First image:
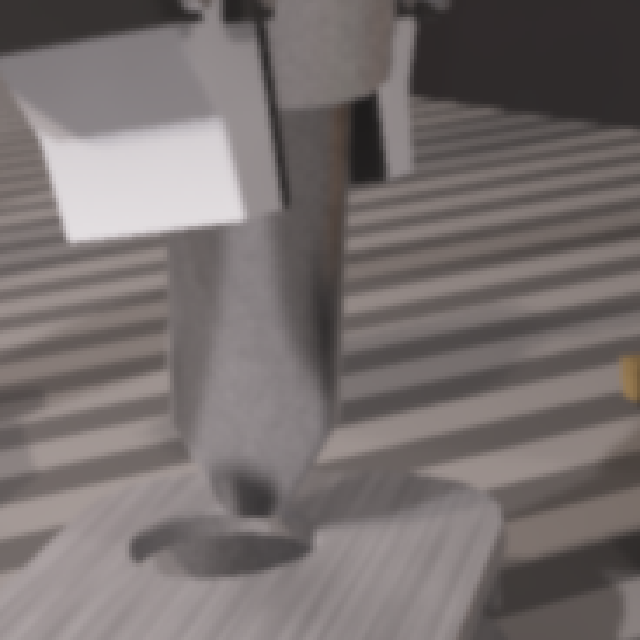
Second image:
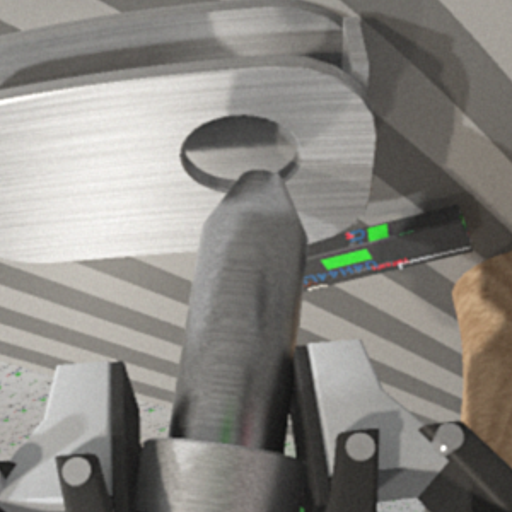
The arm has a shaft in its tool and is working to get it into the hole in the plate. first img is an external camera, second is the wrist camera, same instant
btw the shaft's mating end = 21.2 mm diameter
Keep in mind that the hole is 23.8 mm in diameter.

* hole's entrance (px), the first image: [224, 540]
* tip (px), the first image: [254, 500]
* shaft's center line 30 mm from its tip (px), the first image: [256, 282]
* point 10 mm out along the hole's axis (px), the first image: [217, 466]
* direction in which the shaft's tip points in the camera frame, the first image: [-0.01, 0.83, 0.56]
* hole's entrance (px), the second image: [241, 157]
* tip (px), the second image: [261, 181]
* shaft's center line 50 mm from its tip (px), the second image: [228, 425]
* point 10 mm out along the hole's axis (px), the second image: [241, 195]
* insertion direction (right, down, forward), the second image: [0.02, -0.92, 0.39]
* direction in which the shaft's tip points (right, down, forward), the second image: [0.15, -0.96, 0.24]
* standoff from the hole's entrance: 0.4 cm
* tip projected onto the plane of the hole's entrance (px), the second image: [261, 166]
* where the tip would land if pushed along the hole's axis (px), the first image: [256, 530]
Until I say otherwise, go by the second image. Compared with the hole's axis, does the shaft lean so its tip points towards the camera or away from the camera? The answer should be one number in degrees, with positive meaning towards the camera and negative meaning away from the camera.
8.4
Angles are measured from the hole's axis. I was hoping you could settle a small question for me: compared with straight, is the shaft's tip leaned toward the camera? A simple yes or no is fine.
Yes
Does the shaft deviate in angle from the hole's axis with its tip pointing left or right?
right
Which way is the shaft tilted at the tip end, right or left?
Right
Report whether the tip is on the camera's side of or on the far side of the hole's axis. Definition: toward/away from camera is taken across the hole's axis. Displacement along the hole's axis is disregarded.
far side
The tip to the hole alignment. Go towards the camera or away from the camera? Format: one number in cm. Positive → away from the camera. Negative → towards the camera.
-0.3
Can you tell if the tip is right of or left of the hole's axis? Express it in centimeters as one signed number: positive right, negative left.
0.4
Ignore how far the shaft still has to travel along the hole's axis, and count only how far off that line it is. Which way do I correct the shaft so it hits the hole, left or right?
left
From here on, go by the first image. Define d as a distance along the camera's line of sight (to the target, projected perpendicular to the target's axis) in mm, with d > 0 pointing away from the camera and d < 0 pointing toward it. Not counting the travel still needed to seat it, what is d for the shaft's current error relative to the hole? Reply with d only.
3
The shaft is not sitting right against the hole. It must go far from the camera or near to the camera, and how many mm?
Near to the camera, by 3 mm.
